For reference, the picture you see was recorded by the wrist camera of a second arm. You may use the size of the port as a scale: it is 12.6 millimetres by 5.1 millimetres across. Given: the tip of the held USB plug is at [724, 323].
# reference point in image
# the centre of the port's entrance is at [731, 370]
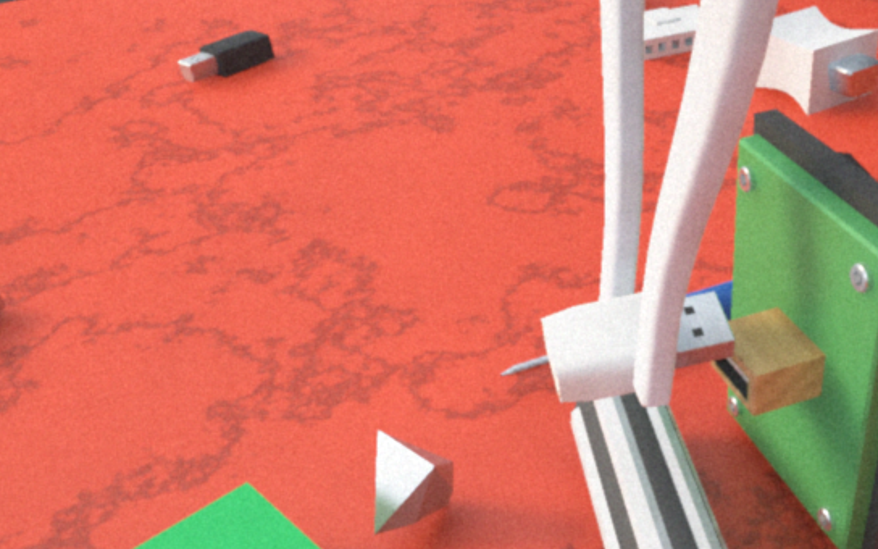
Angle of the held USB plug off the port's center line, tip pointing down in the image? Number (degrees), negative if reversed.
3.9

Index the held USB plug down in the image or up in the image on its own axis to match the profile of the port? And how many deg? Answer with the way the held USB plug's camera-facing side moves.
Up, 11.6 degrees

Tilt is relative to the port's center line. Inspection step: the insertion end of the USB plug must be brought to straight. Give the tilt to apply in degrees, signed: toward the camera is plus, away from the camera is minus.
-9.8°

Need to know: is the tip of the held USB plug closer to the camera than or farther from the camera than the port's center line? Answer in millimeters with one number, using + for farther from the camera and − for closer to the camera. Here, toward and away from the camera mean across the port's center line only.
-5.8

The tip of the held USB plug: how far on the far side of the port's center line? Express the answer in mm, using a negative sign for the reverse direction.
-5.8

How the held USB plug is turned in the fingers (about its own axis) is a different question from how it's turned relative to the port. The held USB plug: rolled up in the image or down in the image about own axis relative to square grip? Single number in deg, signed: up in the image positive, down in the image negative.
-12.7

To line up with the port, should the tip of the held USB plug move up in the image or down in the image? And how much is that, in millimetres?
Down, 8.4 mm

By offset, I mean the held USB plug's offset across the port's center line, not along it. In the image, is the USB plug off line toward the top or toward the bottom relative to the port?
Toward the top

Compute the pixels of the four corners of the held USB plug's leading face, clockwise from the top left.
[715, 290], [735, 339], [734, 356], [714, 308]

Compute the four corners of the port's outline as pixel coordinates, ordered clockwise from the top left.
[715, 340], [748, 379], [747, 401], [715, 362]

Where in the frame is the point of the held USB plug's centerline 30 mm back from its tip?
[556, 359]

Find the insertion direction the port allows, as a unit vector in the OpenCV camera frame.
[0.92, -0.28, 0.28]

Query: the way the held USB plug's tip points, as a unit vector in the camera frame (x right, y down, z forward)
[0.97, -0.21, 0.11]

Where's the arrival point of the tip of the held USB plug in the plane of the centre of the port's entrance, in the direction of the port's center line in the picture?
[730, 321]
